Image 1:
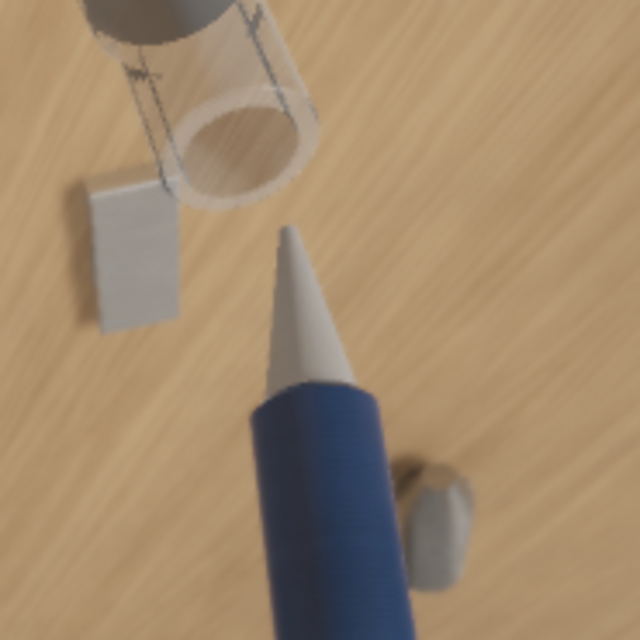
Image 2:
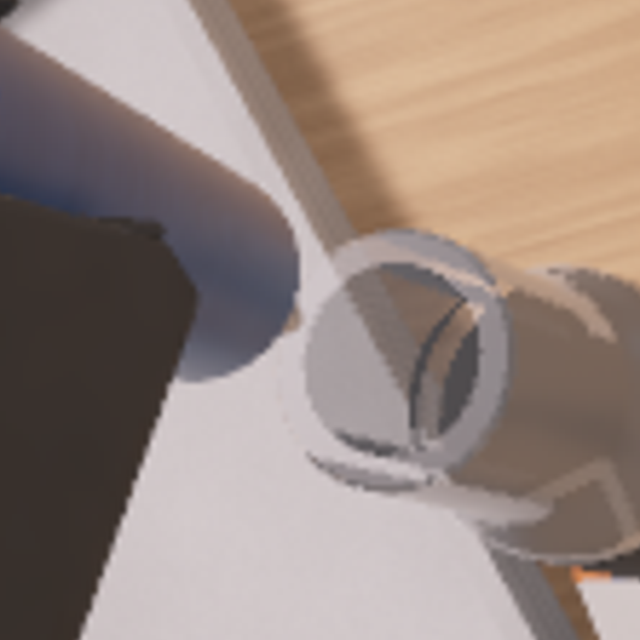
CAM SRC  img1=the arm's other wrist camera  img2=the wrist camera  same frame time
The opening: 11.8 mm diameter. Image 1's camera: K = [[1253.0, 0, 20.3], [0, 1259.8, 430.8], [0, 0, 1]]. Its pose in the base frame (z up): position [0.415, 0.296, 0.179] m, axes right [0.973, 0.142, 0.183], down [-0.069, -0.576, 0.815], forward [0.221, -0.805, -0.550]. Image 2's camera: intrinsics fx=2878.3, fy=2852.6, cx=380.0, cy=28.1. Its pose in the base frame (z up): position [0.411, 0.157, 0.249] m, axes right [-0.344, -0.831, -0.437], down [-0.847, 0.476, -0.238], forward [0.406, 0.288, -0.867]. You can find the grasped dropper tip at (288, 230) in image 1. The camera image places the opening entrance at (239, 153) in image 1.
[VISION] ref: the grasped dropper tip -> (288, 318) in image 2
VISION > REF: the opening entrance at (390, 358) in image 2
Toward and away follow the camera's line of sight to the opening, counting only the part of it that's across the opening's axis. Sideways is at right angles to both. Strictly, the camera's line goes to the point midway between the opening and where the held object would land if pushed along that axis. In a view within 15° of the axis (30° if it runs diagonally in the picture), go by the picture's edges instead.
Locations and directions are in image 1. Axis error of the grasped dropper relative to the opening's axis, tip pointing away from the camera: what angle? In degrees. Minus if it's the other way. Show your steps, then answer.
If it were straight, the grasped dropper would be seen about 52° from end-on
It's seen about 58° from end-on
Its rear end leans 58 - 52 = 6° further from the camera, so its tip points nearer to the camera
Answer: -6

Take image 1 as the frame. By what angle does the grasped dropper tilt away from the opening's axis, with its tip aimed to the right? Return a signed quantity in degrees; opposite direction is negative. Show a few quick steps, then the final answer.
Tip at (288, 230)
30 mm back along its center line: (330, 539)
If it were straight, that would be at (401, 507)
The difference has a component of 78.8 px to the left
At about 12.71 px/mm, that's 78.8 / 12.71 = 6.2 mm
Its rear end leans asin(6.2 / 30) = 12° that way, so its tip points to the right
Answer: +12
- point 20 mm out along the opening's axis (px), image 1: (303, 310)
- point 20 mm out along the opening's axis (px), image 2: (230, 308)
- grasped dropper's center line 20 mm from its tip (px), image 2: (187, 270)
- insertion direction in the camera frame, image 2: [0.44, 0.24, 0.87]
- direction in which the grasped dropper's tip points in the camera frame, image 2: [0.22, 0.22, 0.95]
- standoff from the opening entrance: 11.0 mm
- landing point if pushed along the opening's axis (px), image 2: (373, 345)
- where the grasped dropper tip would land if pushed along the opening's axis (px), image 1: (254, 147)
